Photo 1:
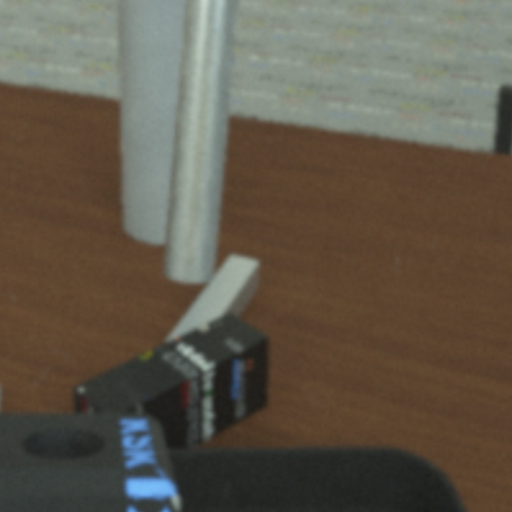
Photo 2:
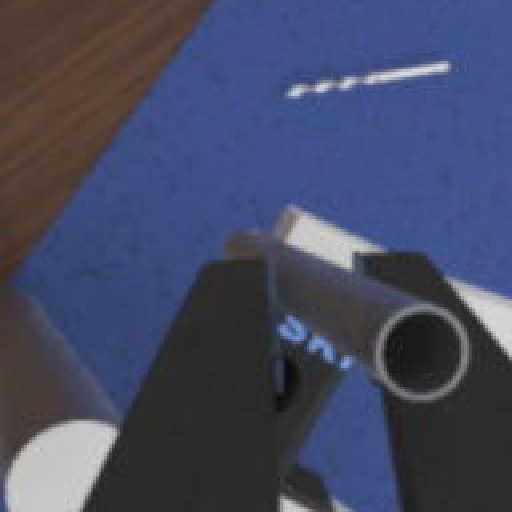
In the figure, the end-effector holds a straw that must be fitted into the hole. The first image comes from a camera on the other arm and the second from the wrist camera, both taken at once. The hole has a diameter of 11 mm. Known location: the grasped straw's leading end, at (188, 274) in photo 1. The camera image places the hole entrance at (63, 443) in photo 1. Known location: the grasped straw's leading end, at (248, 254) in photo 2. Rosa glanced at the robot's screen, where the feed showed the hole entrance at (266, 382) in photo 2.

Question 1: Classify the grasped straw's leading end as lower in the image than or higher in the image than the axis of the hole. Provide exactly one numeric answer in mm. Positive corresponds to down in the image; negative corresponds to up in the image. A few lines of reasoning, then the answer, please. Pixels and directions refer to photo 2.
Tip at (248, 254), hole at (266, 382)
Gap along the axis ≈ 19.1 mm
Pushed straight in, it lands at (248, 243)
Its miss has a component of 139.6 px up in the image
Scale that way ≈ 6.27 px/mm
Offset = 139.6 / 6.27 = 22.3 mm
Answer: -22.3
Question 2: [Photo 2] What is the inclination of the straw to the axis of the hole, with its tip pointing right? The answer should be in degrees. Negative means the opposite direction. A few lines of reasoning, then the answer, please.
Tip at (248, 254)
50 mm back along its center line: (318, 294)
If it were straight, that would be at (247, 298)
The difference has a component of 71.1 px right
At about 9.34 px/mm, that's 71.1 / 9.34 = 7.6 mm
Its back end leans asin(7.6 / 50) = 9° that way, so its tip points left
Answer: -9
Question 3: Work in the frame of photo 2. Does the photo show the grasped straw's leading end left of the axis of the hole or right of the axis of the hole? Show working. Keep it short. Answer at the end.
Tip at (248, 254), hole at (266, 382)
Gap along the axis ≈ 19.1 mm
Pushed straight in, it lands at (248, 243)
Its miss has a component of 17.1 px left
Scale that way ≈ 6.31 px/mm
Offset = 17.1 / 6.31 = 2.7 mm
Answer: Left
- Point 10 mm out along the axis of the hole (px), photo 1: (63, 364)
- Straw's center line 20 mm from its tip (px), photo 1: (200, 138)
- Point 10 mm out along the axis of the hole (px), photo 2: (266, 395)
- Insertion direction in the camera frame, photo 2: [-0.07, -0.04, 1.00]
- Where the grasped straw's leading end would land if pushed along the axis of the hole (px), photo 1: (189, 409)
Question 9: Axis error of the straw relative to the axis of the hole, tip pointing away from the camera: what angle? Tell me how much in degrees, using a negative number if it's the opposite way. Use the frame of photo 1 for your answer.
7
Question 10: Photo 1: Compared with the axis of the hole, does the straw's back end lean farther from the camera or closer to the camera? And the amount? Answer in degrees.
7° closer
